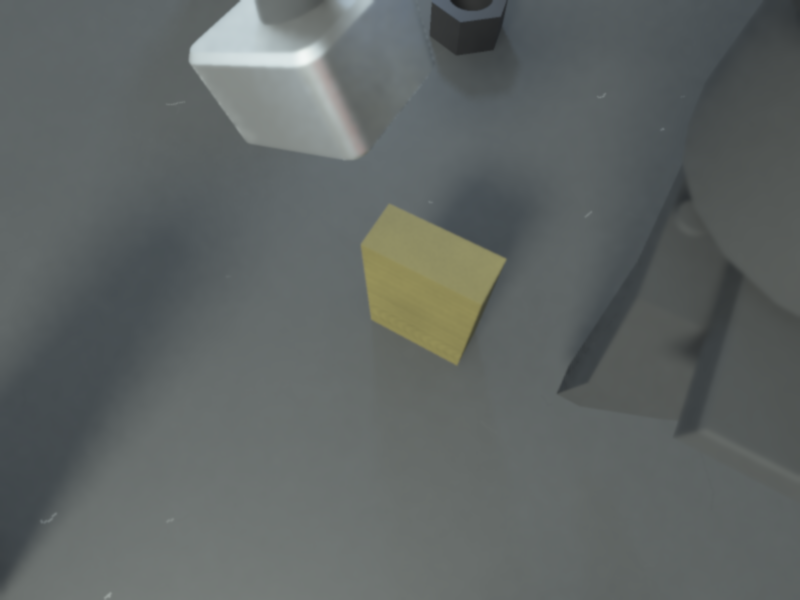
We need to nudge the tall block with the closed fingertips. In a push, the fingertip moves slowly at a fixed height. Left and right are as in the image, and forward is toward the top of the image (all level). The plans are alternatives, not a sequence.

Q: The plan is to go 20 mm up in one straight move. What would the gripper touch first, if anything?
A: Nothing

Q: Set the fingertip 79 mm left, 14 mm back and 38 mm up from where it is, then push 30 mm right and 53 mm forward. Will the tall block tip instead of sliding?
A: Yes.

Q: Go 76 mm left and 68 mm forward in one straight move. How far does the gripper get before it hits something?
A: About 34 mm
